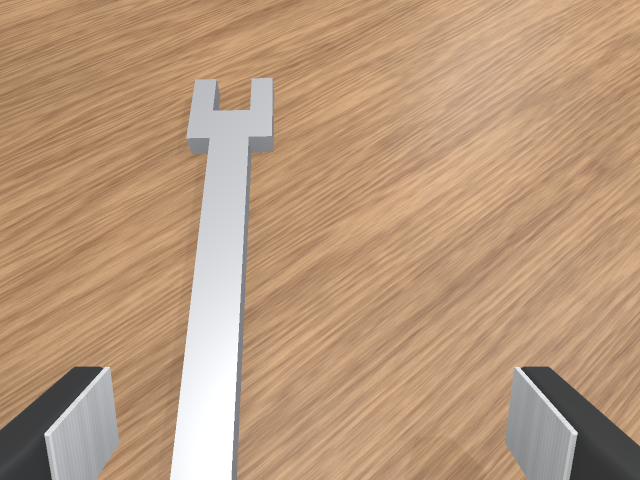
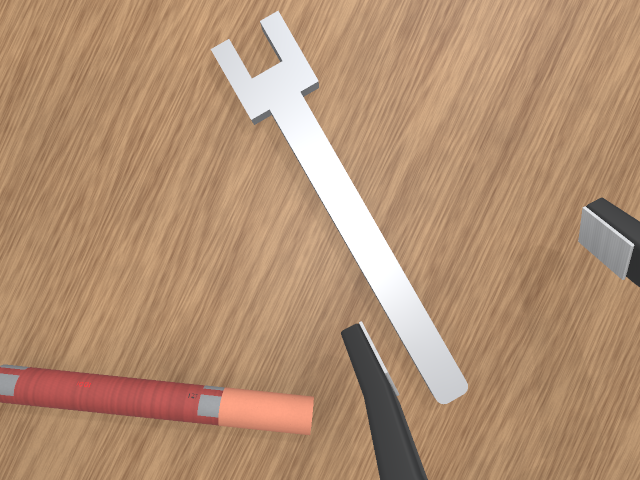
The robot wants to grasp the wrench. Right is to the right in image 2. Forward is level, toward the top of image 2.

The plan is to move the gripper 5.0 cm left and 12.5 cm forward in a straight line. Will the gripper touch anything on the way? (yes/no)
no
